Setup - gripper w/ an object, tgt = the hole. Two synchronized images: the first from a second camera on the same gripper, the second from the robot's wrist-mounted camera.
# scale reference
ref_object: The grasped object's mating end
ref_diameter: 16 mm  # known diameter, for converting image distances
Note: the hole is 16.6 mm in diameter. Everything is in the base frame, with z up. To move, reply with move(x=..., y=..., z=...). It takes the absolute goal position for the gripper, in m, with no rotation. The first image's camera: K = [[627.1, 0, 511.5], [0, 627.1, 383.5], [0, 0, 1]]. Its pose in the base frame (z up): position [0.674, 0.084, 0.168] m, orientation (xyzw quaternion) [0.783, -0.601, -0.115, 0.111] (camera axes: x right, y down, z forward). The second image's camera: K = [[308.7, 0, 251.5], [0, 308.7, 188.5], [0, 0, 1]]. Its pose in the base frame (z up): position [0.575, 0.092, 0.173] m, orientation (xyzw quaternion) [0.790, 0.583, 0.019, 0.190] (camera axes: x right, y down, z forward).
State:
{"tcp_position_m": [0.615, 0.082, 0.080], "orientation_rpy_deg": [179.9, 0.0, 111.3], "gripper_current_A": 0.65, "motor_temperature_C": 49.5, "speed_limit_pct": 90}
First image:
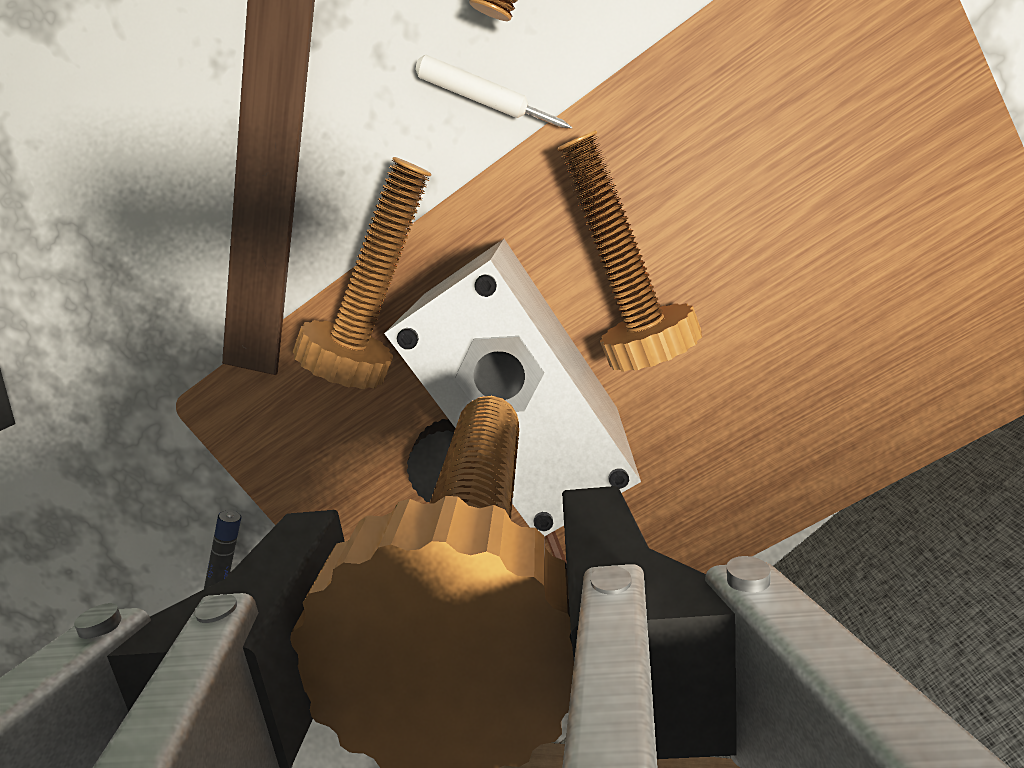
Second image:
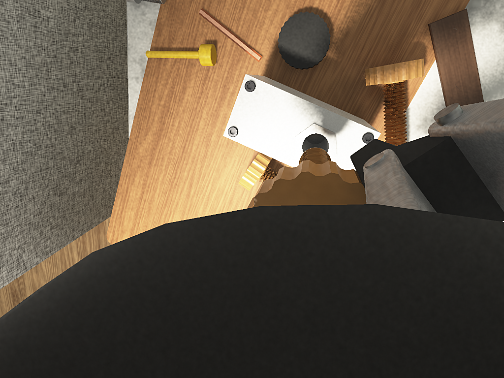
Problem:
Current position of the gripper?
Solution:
[0.615, 0.082, 0.080]
